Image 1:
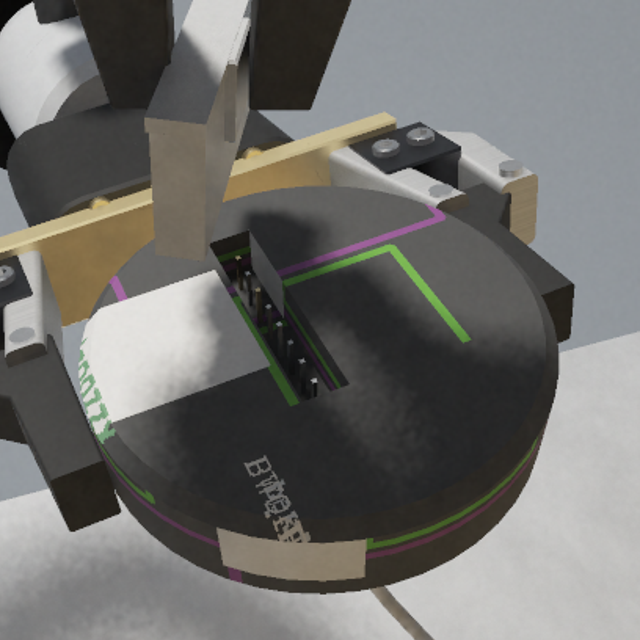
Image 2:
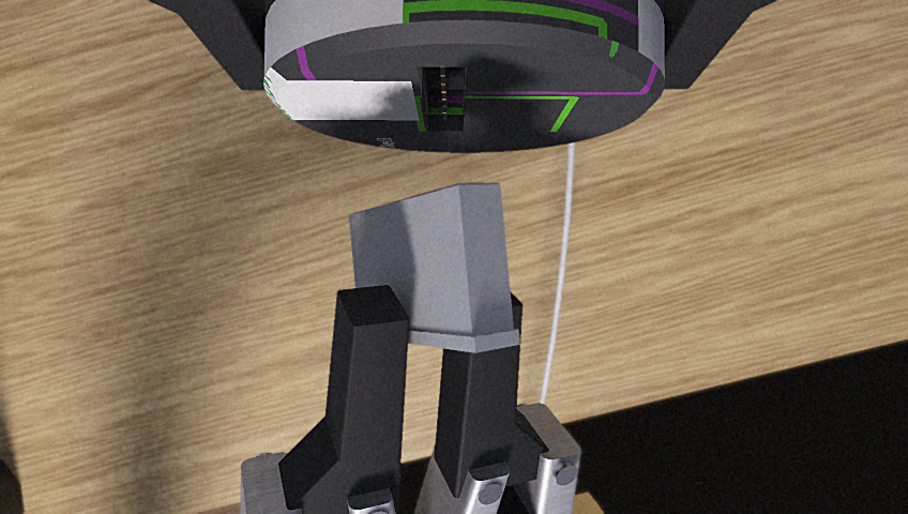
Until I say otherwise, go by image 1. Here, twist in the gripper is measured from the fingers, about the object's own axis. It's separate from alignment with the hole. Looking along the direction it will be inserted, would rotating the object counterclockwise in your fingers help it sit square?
Yes
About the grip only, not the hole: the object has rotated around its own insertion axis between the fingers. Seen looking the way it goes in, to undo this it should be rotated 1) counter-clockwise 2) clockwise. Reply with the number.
1
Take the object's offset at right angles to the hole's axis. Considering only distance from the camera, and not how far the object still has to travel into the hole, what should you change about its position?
Move it closer to the camera
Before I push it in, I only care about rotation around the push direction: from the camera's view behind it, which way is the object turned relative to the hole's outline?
Clockwise
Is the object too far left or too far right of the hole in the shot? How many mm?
Left, 8 mm
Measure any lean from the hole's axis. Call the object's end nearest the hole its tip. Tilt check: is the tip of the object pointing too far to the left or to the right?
left
